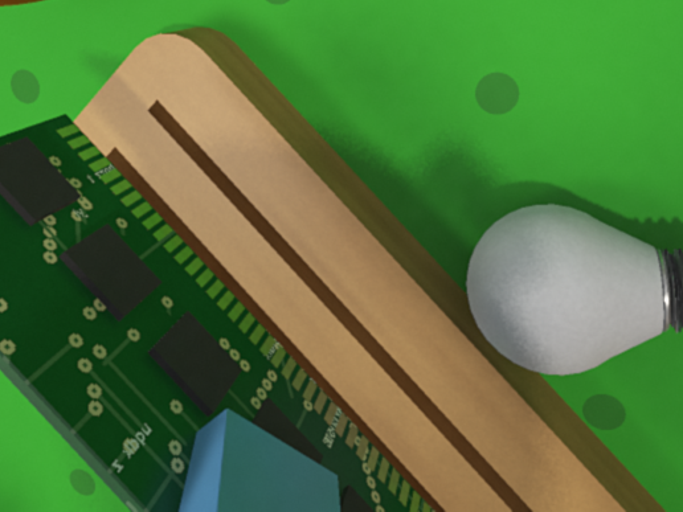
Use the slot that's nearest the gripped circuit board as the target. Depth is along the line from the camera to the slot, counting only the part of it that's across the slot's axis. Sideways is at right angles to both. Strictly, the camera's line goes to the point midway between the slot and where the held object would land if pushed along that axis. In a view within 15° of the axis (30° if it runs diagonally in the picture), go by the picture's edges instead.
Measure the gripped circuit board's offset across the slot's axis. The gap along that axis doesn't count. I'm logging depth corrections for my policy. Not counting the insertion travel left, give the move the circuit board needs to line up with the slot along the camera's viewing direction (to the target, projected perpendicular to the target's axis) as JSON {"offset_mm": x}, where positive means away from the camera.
{"offset_mm": 4.0}

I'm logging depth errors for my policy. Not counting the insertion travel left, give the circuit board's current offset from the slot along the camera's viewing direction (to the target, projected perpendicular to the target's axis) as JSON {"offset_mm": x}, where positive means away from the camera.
{"offset_mm": -4.0}

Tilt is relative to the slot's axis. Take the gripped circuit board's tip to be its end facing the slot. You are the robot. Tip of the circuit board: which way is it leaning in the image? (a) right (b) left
b

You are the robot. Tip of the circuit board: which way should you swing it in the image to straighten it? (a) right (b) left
a
